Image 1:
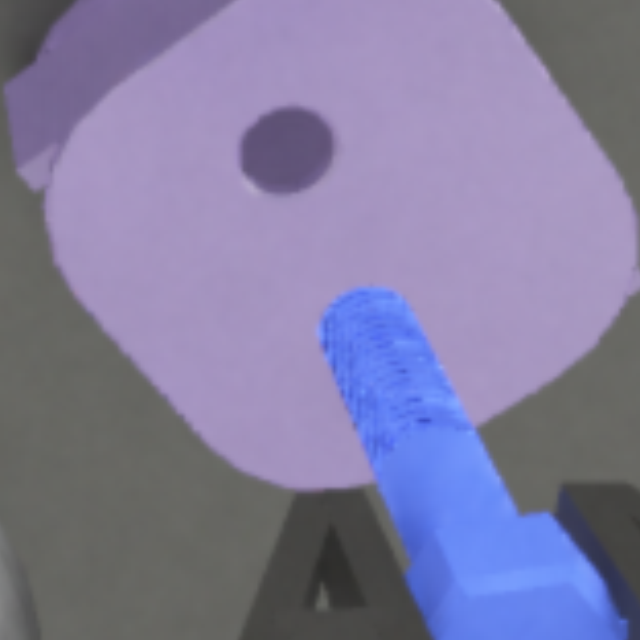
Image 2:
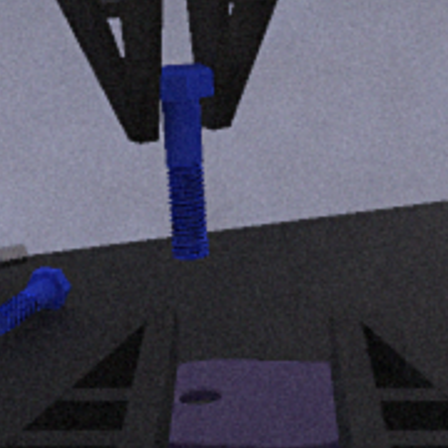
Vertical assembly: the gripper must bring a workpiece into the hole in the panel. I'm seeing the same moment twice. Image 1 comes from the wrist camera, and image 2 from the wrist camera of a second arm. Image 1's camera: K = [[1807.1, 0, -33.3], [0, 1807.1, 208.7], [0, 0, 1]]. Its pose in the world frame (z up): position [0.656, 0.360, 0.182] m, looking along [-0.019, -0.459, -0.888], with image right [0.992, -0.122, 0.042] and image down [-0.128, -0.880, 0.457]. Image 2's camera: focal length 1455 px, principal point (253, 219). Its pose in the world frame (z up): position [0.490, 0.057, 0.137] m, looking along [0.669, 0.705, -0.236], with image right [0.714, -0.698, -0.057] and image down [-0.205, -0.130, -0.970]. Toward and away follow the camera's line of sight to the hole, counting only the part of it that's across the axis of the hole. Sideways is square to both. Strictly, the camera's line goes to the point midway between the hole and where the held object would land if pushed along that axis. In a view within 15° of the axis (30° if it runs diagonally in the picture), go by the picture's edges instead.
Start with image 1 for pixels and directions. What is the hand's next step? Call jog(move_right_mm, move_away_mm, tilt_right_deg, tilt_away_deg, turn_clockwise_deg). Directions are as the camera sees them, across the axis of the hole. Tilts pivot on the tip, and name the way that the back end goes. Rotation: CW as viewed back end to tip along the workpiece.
jog(0.2, -0.3, 0, 0, 0)

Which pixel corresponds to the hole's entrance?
(288, 154)

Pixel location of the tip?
(365, 326)

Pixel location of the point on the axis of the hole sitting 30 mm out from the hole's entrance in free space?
(361, 313)

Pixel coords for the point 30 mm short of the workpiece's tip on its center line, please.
(474, 559)

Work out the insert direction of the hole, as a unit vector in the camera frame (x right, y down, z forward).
[-0.04, -0.46, 0.89]

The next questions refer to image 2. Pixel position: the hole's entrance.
(199, 395)

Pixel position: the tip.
(190, 255)

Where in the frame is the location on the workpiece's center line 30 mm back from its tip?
(181, 114)

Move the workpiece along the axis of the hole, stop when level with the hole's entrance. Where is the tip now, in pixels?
(200, 396)

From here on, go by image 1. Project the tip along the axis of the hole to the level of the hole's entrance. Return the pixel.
(287, 158)
